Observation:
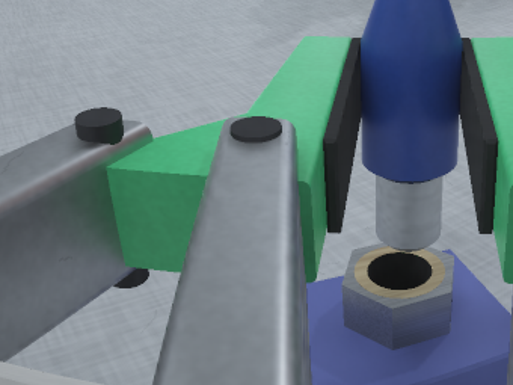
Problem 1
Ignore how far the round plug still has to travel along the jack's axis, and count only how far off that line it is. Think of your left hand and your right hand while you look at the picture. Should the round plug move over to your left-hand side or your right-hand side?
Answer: It should move over to the left-hand side.
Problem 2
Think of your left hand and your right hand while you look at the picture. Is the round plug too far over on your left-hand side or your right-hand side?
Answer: It's too far over on the right-hand side.
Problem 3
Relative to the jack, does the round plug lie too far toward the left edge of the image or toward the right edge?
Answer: It lies too far toward the right edge.
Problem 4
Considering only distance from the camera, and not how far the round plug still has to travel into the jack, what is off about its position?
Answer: It is too close to the camera
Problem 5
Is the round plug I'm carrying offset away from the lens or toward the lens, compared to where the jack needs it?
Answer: It's offset toward the lens.
